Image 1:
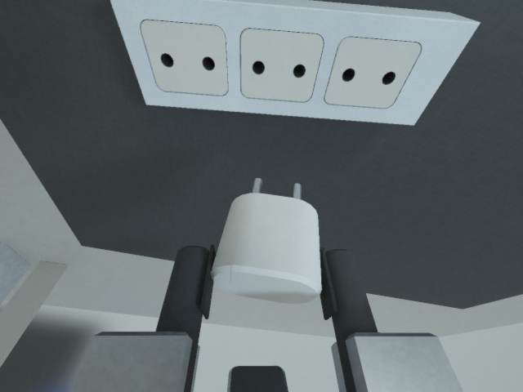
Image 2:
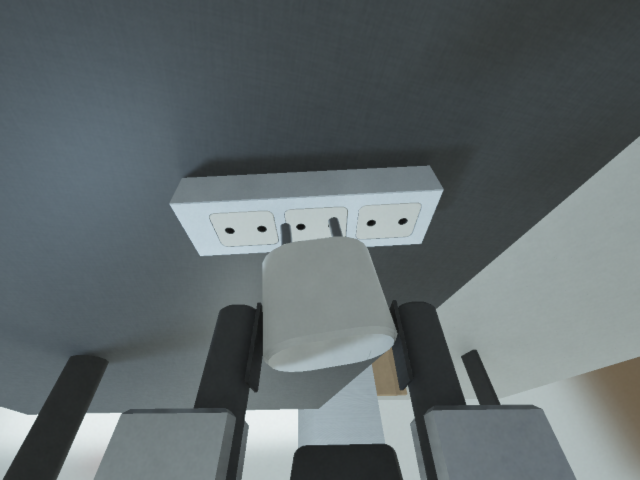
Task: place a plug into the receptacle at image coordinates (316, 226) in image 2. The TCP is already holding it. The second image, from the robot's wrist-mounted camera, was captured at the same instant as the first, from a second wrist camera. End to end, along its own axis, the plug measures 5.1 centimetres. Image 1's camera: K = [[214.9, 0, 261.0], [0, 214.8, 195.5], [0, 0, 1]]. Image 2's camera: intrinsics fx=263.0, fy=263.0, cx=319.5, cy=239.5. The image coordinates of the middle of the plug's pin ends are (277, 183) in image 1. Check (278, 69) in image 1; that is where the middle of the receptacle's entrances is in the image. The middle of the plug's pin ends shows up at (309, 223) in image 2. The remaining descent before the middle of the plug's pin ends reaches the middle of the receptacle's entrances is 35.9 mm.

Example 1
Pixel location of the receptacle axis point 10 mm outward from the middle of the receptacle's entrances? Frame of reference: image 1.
(279, 77)
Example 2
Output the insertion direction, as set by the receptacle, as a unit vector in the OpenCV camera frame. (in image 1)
[0.04, -0.74, 0.67]
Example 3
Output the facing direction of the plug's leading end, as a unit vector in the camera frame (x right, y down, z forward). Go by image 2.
[-0.15, -0.74, 0.65]
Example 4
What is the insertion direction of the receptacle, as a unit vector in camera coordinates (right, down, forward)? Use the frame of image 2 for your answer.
[-0.05, -0.75, 0.66]
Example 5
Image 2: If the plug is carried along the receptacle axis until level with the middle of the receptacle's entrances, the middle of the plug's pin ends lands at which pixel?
(307, 170)
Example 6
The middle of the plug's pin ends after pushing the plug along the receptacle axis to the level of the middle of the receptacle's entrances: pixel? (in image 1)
(276, 140)
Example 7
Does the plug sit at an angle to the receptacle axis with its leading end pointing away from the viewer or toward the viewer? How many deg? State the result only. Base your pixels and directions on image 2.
0°
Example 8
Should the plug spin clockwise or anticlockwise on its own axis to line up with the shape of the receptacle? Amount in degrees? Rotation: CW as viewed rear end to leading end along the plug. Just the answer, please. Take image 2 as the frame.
0°
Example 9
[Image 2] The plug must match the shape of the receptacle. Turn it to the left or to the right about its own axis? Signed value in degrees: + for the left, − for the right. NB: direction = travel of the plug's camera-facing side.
0
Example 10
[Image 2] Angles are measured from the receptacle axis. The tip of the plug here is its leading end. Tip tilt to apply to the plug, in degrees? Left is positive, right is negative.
-6°
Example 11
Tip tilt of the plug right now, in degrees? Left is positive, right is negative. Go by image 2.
+6°
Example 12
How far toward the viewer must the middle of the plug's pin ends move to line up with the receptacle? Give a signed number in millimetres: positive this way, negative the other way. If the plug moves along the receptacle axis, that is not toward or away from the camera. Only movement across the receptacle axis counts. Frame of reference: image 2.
-38
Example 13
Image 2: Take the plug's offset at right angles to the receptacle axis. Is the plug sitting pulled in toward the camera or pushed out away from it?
Pulled in toward the camera, 38 mm.
